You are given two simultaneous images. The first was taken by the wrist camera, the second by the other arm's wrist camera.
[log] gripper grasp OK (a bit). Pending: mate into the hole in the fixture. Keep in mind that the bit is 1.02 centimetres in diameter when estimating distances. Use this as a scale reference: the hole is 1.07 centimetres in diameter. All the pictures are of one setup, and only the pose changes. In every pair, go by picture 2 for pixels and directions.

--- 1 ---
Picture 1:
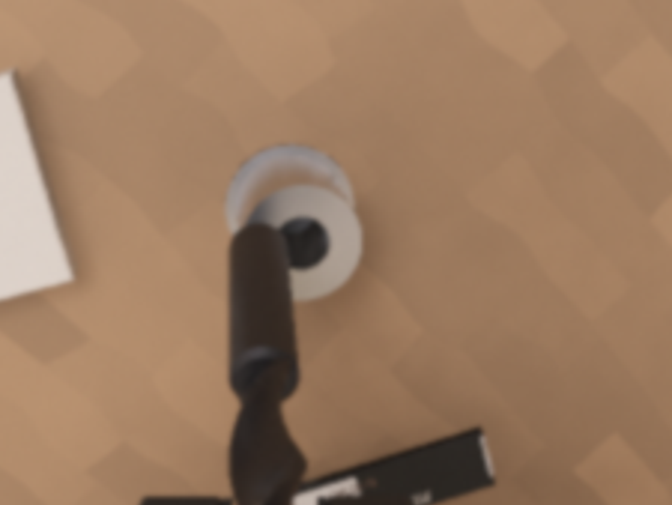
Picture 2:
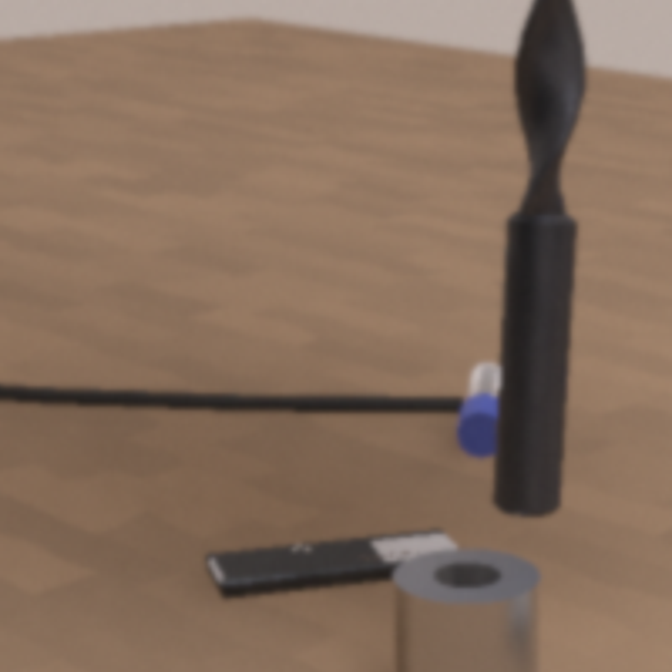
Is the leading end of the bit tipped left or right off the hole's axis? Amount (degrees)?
Left, 2°

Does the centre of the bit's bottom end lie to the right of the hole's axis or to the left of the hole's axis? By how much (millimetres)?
Right, 8.9 mm

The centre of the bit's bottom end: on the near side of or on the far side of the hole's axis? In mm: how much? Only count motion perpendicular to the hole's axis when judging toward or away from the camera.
Near side, 3.3 mm

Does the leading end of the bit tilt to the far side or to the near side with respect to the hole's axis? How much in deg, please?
Near side, 8°
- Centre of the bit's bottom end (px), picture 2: [526, 511]

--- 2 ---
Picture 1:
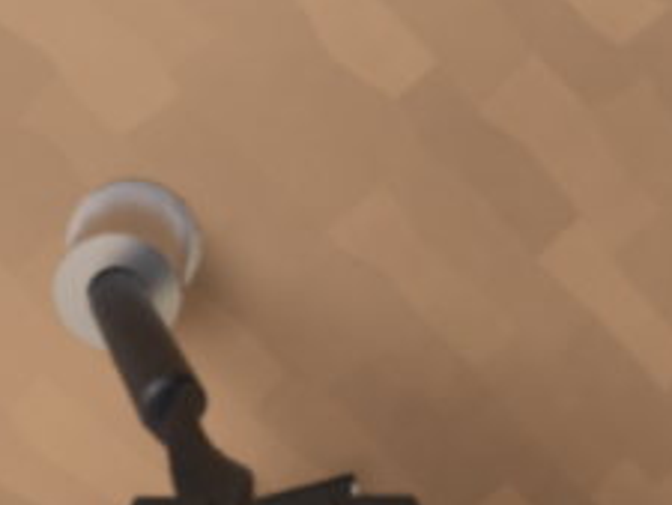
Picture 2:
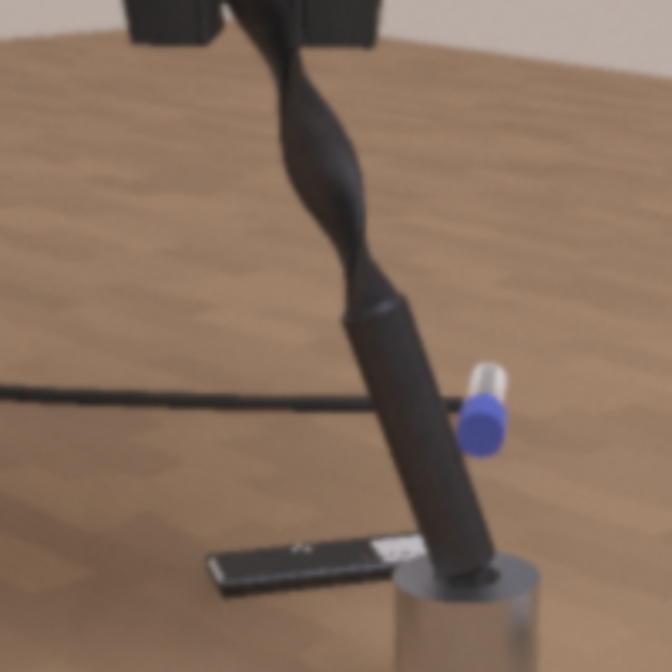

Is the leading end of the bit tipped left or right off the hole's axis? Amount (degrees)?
Right, 19°

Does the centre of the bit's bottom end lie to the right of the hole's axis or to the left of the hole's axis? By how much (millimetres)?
0.0 mm

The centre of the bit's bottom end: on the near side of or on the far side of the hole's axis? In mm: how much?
Near side, 0.2 mm
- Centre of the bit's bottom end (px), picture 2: [467, 566]

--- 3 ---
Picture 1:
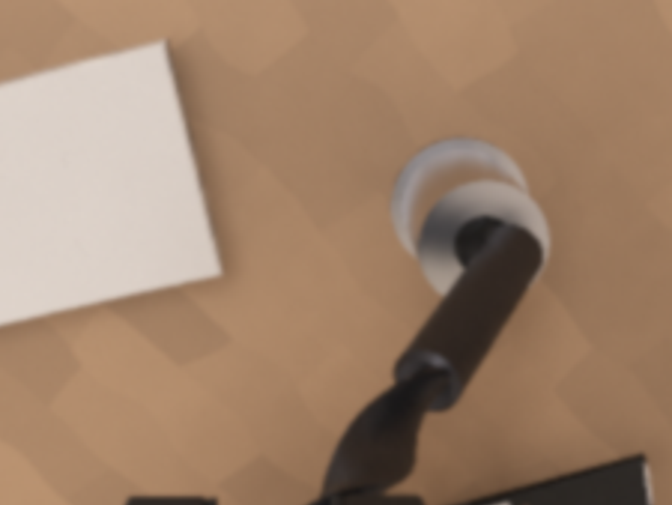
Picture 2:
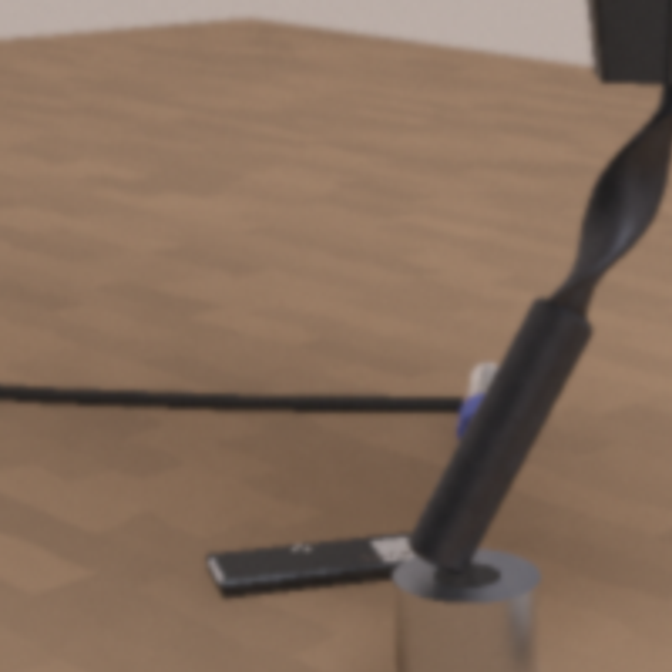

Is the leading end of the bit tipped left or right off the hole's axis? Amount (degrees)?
Left, 28°

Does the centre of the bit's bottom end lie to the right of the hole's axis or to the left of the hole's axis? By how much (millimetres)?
Left, 5.2 mm

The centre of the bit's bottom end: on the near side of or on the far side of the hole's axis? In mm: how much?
Near side, 0.2 mm

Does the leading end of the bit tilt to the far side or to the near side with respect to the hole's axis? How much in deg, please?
Near side, 13°
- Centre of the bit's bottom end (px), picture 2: [433, 562]

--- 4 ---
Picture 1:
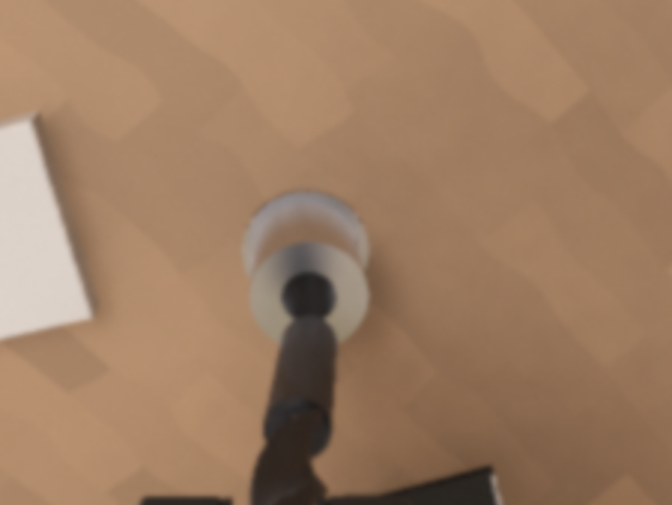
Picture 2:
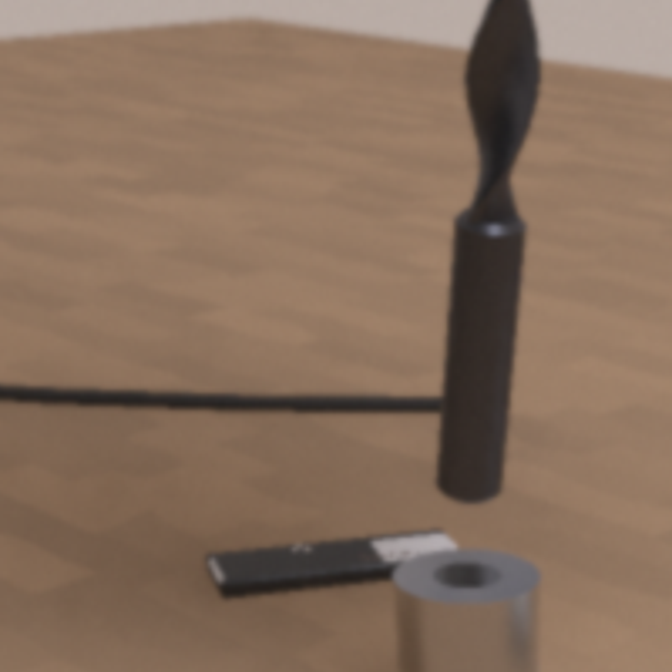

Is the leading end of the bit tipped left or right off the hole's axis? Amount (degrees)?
Left, 4°

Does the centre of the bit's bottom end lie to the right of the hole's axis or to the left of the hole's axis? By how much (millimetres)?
Right, 0.2 mm

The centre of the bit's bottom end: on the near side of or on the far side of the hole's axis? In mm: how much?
Far side, 3.4 mm

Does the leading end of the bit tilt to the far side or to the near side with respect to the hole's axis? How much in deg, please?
Far side, 7°
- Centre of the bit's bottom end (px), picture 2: [468, 491]

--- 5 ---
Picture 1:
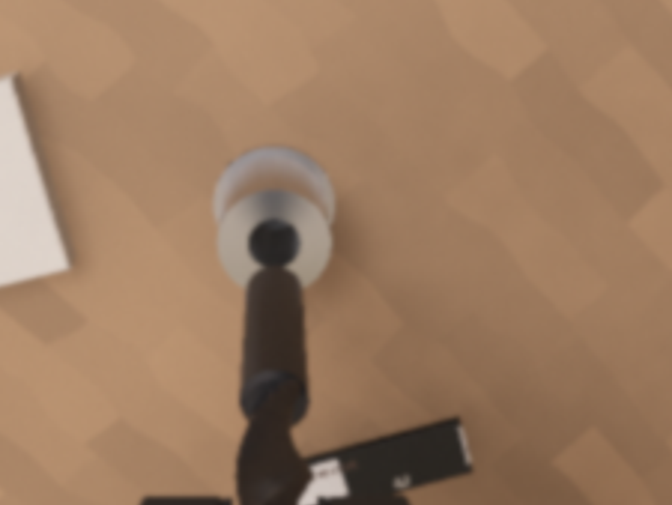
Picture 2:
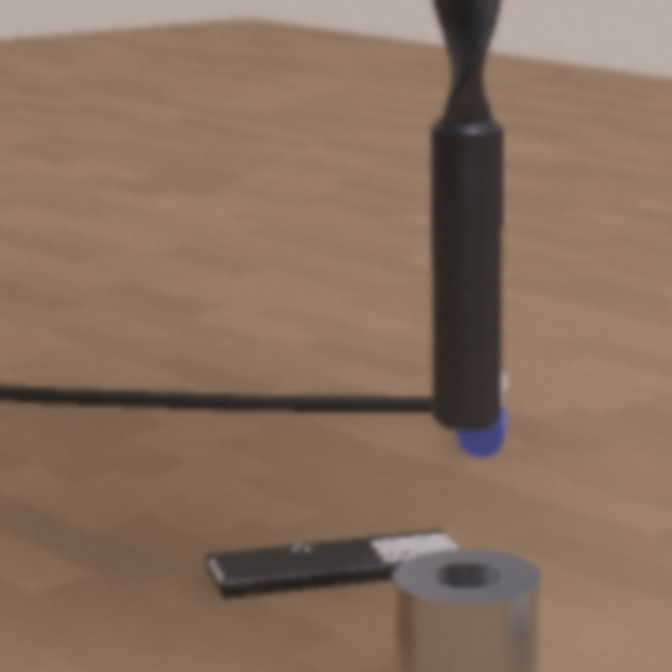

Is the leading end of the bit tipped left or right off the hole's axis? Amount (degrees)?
0°

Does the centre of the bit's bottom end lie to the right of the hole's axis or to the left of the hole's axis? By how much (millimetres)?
0.0 mm

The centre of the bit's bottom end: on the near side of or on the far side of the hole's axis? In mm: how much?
0.0 mm

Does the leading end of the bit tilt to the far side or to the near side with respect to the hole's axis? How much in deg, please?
0°
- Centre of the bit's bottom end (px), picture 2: [467, 423]
